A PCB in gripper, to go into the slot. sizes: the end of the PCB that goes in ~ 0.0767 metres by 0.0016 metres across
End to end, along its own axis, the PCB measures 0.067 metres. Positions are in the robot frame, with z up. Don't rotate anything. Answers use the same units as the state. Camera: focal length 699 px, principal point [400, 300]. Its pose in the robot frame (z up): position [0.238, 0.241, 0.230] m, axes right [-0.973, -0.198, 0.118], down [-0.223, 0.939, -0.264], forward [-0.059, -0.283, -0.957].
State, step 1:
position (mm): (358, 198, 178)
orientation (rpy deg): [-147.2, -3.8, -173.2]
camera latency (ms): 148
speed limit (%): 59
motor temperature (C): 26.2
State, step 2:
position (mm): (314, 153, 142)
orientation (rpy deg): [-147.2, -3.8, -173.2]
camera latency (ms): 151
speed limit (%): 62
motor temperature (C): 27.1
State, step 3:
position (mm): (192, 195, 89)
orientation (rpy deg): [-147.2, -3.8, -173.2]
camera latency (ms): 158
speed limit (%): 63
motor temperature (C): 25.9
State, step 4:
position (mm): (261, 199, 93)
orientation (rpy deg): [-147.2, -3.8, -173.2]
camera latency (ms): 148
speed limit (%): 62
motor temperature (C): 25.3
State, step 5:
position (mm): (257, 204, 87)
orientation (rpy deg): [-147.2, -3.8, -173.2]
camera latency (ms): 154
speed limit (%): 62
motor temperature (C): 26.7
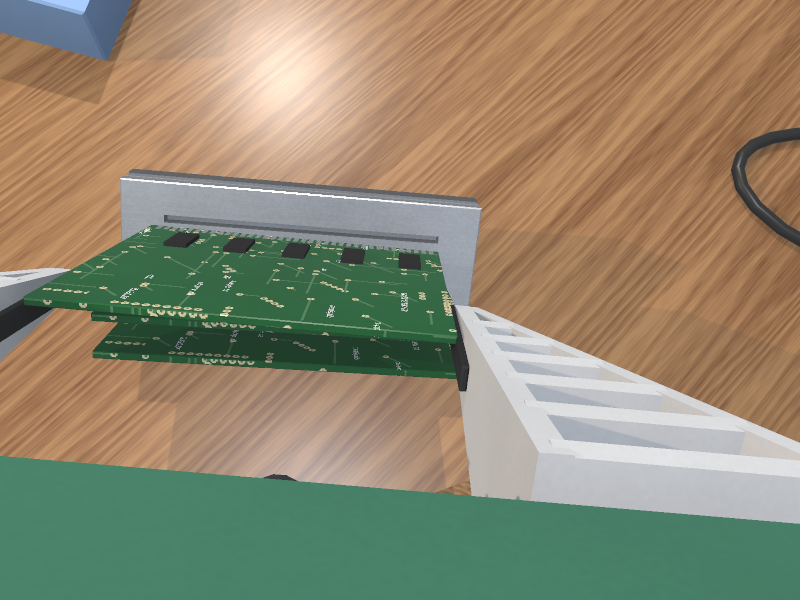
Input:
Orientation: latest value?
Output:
[-147.2, -3.8, -173.2]
